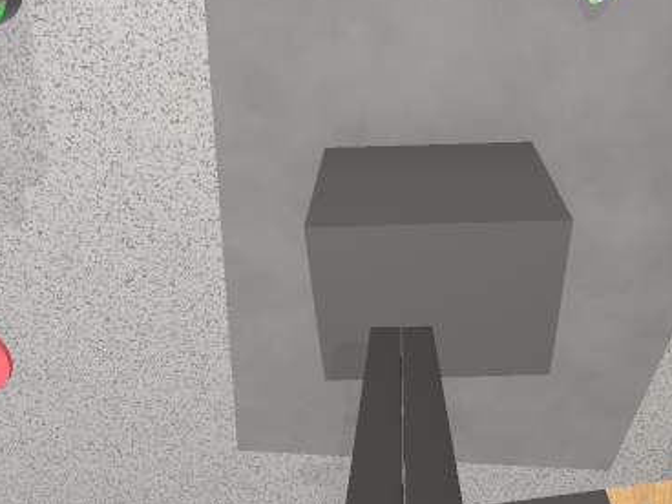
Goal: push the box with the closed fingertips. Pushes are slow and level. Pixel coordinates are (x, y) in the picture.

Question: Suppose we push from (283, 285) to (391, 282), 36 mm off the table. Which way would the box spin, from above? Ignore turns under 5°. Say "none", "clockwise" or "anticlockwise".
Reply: anticlockwise
